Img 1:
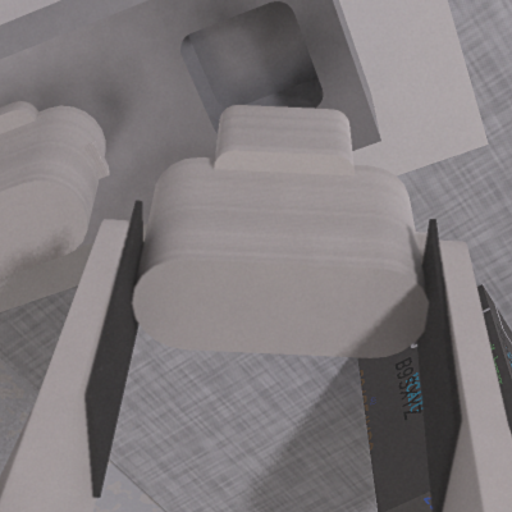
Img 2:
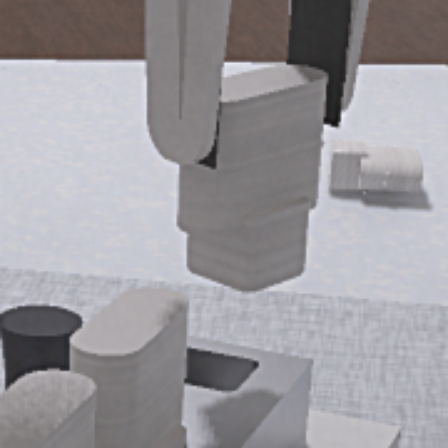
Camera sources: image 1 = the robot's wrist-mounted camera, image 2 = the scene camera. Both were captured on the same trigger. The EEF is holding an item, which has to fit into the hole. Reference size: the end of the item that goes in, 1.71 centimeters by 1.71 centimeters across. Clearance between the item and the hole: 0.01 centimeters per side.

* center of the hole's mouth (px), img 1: x=252, y=72
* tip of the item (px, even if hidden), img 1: x=282, y=164
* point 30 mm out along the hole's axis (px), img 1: x=253, y=165
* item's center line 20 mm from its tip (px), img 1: x=281, y=239
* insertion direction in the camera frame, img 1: [-0.01, -0.61, 0.80]
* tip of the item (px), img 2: x=245, y=271
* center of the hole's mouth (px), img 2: x=205, y=368
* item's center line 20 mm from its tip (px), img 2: x=251, y=166
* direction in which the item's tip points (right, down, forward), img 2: [-0.05, 0.88, 0.47]
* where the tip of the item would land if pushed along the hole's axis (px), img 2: x=238, y=371
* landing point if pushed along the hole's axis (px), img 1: x=278, y=103
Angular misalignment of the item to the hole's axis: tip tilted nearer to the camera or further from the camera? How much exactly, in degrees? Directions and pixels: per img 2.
1° further
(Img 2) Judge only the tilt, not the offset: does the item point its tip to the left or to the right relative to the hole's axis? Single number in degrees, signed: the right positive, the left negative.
+1
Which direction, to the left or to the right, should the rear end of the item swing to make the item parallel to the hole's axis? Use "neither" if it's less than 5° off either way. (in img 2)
neither
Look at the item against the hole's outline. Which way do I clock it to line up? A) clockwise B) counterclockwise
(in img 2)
B
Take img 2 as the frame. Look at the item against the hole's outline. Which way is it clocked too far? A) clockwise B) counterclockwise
A
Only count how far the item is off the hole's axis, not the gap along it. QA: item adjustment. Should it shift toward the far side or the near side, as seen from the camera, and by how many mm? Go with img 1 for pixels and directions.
Near side, 4.9 mm
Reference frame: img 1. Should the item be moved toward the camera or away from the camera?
toward the camera
